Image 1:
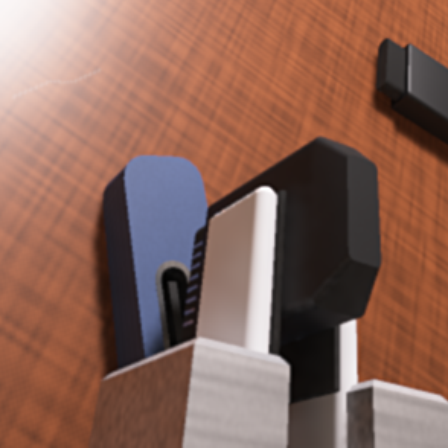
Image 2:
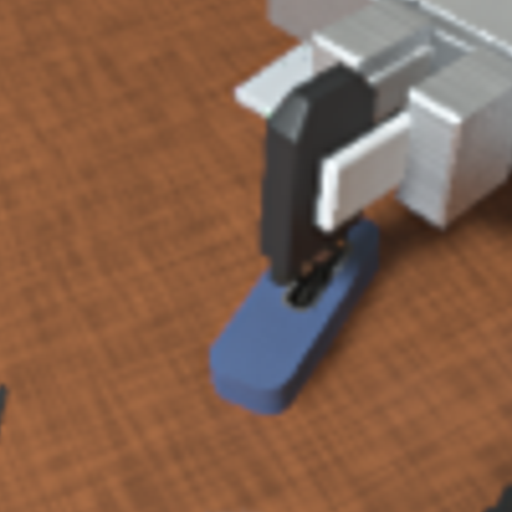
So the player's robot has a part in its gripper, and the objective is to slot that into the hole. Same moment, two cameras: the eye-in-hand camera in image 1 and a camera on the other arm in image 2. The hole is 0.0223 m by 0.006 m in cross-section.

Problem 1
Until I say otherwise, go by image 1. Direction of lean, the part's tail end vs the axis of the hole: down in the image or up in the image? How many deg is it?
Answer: 5° down
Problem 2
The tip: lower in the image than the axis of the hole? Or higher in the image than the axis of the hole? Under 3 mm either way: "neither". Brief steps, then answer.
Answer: Tip at x=200, y=289, hole at x=181, y=330
Gap along the axis ≈ 8.3 mm
Pushed straight in, it lands at x=178, y=305
Its miss has a component of 21.9 px up in the image
Scale that way ≈ 5.82 px/mm
Offset = 21.9 / 5.82 = 3.8 mm
So: higher
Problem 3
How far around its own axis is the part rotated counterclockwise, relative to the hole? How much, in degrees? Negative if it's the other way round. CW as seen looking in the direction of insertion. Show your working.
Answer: Across its tip, its midline runs from x=192, y=357 to x=207, y=228
Matched to the hole, that would run from x=208, y=358 to x=193, y=226
So it's rolled about 16° clockwise
So: -16
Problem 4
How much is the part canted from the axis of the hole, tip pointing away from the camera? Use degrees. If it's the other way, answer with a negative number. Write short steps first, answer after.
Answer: Tip at x=200, y=289
30 mm back along its center line: x=291, y=244
If it were straight, that would be at x=294, y=220
The difference has a component of 14.1 px toward the camera
At about 4.65 px/mm, that's 14.1 / 4.65 = 3.0 mm
Its tail end leans asin(3.0 / 30) = 6° that way, so its tip points away from the camera
So: 6
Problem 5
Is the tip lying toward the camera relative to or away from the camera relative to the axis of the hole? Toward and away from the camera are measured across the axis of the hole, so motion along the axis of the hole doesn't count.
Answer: away
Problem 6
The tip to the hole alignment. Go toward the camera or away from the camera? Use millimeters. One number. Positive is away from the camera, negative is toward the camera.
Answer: -1.7
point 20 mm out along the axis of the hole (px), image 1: x=239, y=290
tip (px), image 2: x=307, y=260
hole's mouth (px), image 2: x=318, y=272
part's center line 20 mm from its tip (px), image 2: x=314, y=192
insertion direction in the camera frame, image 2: [0.04, 0.78, 0.63]
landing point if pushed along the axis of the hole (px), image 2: x=309, y=284
